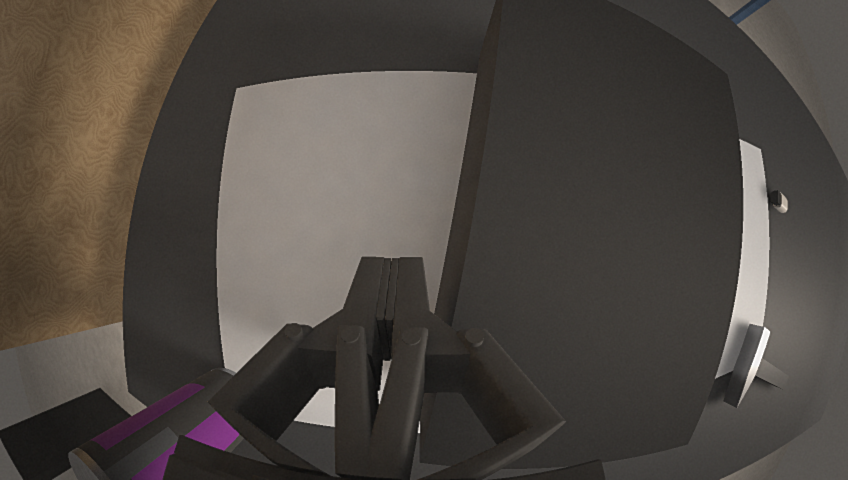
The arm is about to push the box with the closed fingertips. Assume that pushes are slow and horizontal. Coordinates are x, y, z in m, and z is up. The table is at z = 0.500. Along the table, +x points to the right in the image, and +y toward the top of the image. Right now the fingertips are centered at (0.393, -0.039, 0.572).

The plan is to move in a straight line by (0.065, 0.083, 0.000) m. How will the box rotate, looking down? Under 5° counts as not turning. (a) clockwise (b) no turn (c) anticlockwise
a

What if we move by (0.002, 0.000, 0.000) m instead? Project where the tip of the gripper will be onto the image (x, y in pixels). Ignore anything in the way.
(399, 282)

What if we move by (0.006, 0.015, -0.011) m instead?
(412, 238)

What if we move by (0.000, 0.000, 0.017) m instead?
(388, 289)

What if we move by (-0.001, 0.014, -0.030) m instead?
(398, 242)

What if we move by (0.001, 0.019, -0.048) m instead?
(405, 231)

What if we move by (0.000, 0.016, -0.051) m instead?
(403, 238)

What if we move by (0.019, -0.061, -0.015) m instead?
(444, 413)

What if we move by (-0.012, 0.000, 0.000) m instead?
(360, 281)
